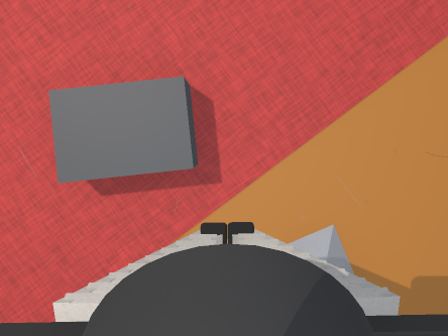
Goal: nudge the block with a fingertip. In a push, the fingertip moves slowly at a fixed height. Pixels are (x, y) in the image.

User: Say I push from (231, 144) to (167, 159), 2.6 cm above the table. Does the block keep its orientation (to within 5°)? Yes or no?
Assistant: No
